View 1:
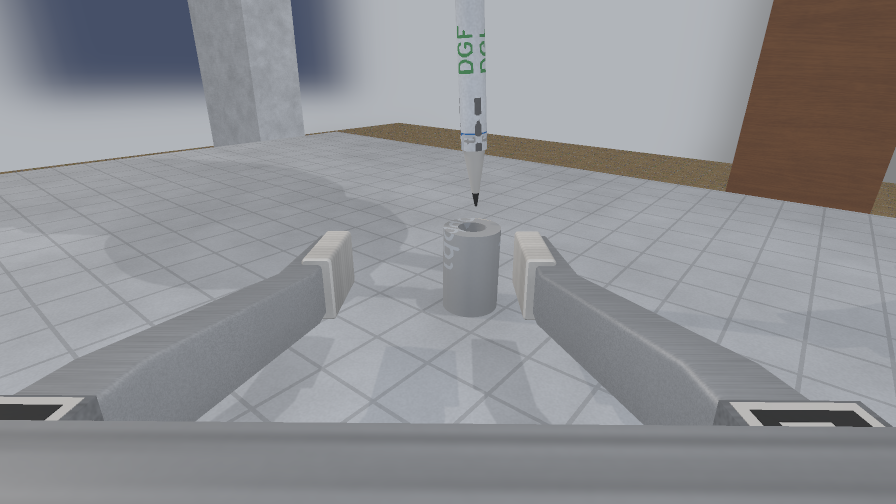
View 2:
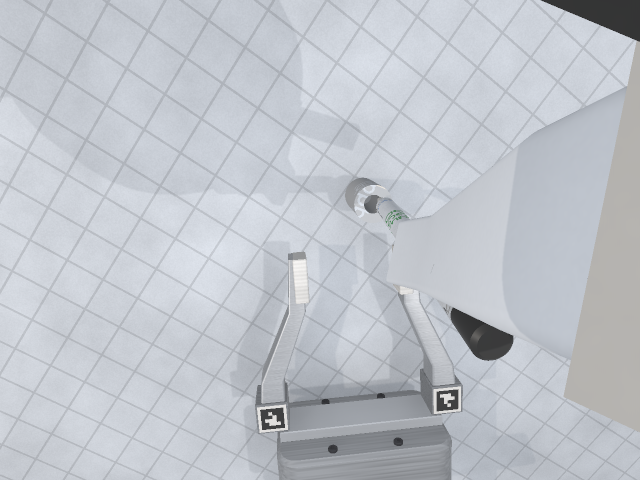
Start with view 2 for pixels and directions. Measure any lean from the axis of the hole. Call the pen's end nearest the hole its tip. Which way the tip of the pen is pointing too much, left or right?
It points too much to the right.
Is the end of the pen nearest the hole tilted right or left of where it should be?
right
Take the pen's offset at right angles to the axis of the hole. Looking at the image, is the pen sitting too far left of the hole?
No
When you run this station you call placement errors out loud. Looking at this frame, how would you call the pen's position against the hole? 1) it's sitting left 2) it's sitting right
2
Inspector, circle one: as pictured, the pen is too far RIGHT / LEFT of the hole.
Right
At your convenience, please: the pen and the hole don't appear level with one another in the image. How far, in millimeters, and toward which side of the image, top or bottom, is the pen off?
Toward the top, 4.3 mm
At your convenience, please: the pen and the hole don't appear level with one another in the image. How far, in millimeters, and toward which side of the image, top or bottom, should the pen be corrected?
Toward the bottom, 4.3 mm
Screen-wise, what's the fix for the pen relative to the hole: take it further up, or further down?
Take it further down on the screen.
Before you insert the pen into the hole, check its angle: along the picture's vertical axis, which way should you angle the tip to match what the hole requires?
Down
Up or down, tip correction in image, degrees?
Down 2.4°
